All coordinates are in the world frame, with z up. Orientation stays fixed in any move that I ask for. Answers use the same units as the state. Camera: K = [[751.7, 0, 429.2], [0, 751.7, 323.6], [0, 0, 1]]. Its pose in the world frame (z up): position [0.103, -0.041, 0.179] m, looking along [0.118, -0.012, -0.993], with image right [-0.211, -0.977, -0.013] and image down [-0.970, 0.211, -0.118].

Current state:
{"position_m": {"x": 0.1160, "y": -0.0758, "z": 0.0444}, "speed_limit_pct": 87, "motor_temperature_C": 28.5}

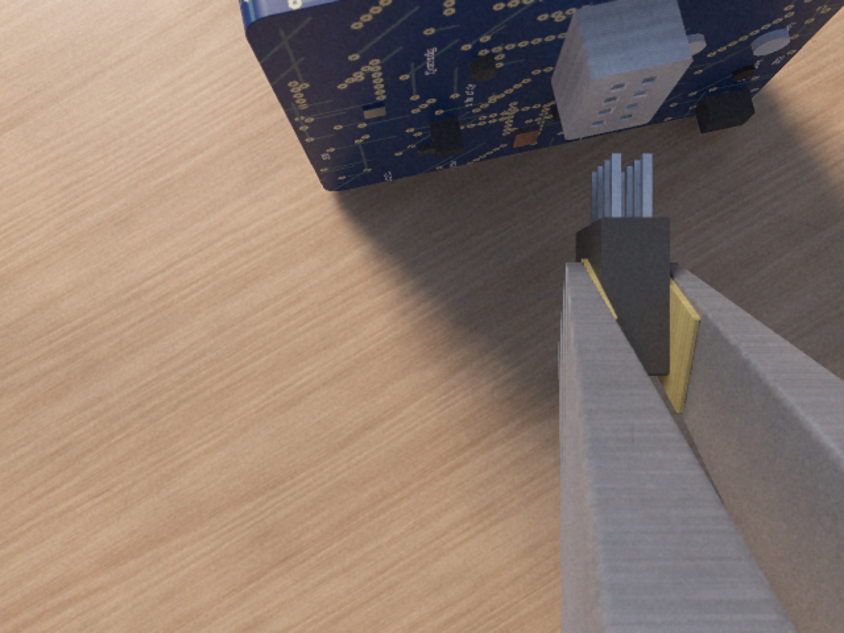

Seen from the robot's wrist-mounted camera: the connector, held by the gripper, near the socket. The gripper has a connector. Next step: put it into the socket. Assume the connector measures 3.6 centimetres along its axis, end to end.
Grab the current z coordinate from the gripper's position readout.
0.0444
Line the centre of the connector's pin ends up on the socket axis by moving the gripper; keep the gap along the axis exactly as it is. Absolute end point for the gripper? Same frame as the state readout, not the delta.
{"x": 0.1160, "y": -0.0774, "z": 0.0494}
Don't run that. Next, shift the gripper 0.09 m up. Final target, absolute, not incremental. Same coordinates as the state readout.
{"x": 0.1160, "y": -0.0758, "z": 0.1344}
